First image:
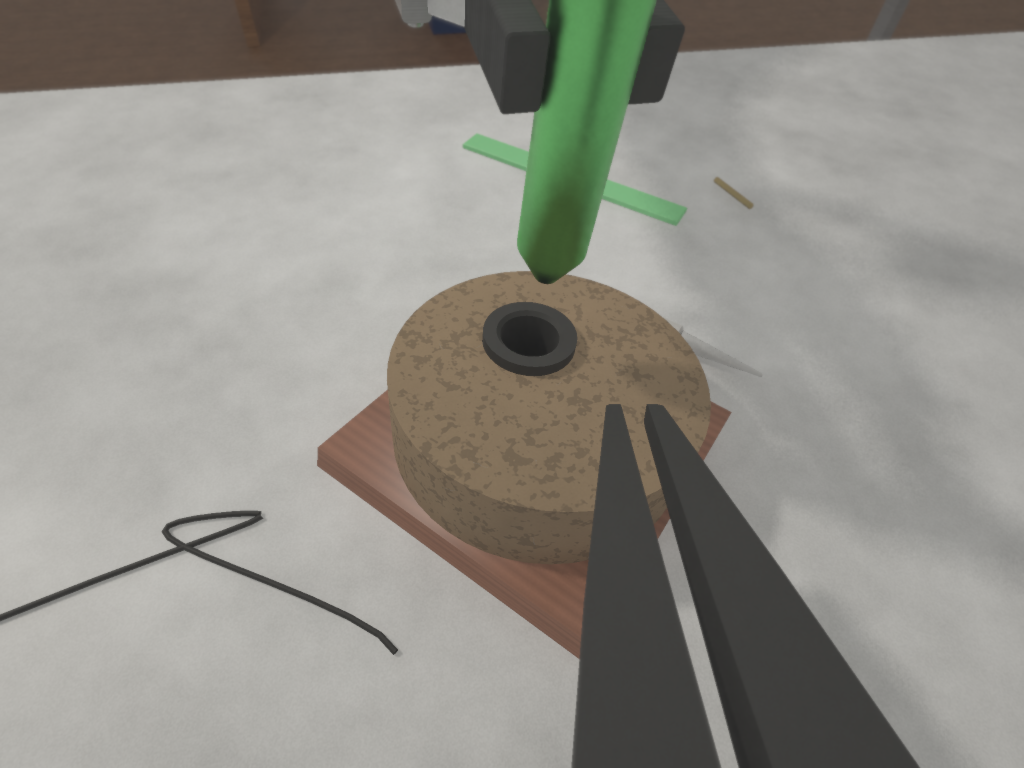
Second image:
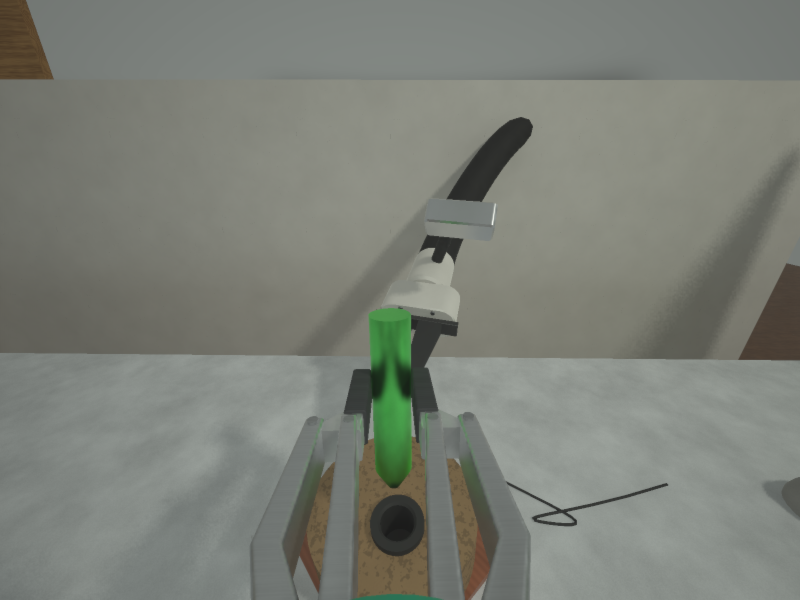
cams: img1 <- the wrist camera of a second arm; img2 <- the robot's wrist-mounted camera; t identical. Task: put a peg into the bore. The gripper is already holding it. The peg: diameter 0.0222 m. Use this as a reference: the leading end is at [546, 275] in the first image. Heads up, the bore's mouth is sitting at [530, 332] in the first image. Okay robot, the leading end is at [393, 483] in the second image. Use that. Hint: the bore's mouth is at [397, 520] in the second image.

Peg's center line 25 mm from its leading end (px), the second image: [393, 450]
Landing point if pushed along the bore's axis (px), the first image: [534, 341]
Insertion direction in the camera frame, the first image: [-0.09, 0.67, 0.74]

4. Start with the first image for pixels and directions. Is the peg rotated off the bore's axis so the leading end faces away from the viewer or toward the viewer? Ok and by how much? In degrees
Away, 9.5 deg

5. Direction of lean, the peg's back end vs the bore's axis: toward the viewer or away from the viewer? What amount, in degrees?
Toward, 9.5 deg
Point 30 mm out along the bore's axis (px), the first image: [540, 267]
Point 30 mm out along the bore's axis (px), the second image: [394, 491]
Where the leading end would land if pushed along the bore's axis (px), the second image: [396, 512]
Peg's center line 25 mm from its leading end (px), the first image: [558, 216]

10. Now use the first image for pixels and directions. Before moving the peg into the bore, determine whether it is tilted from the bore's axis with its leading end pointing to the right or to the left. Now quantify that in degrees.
Left, 1.4 deg

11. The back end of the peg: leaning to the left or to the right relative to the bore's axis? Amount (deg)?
Right, 1.4 deg

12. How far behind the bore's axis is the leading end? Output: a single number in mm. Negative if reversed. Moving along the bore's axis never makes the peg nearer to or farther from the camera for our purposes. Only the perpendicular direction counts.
-5

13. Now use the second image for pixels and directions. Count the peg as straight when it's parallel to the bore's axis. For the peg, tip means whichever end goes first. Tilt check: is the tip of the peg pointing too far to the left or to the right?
left
